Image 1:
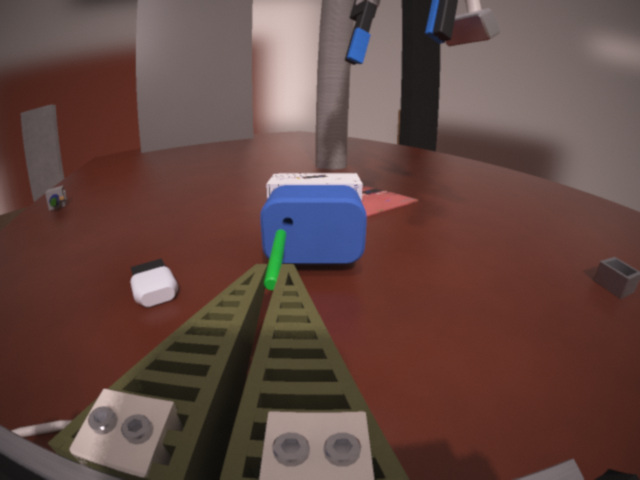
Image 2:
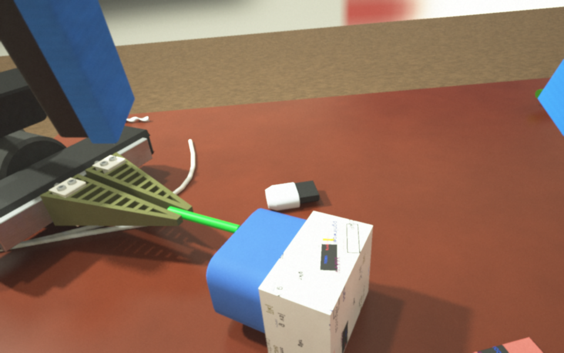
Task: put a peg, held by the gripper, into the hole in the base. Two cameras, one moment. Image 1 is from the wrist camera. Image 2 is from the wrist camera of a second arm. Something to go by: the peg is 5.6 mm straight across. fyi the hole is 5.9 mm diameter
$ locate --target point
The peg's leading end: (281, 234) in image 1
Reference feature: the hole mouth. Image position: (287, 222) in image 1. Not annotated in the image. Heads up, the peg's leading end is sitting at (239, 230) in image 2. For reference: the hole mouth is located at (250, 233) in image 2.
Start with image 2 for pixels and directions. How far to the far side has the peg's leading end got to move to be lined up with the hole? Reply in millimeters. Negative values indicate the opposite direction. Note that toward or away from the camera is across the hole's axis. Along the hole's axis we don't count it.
-4
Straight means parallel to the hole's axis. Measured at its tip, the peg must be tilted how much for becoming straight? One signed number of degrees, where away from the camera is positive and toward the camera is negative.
-3°
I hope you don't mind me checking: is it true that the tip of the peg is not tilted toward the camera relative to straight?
Yes
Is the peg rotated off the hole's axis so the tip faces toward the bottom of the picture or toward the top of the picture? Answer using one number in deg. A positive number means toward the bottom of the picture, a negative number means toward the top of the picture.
-1
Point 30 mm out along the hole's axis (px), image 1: (281, 245)
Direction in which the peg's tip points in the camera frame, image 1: [-0.06, -0.39, 0.92]
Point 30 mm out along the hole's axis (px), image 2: (208, 221)
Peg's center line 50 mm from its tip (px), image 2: (172, 211)
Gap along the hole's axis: 10 mm
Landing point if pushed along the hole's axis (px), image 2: (253, 234)
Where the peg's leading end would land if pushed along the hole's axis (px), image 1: (283, 227)
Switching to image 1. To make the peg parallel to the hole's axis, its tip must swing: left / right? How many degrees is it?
Right, 2°
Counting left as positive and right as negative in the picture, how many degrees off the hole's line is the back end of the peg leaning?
-2°
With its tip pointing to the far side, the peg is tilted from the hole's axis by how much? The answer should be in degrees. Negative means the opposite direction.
2
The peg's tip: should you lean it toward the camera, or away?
toward
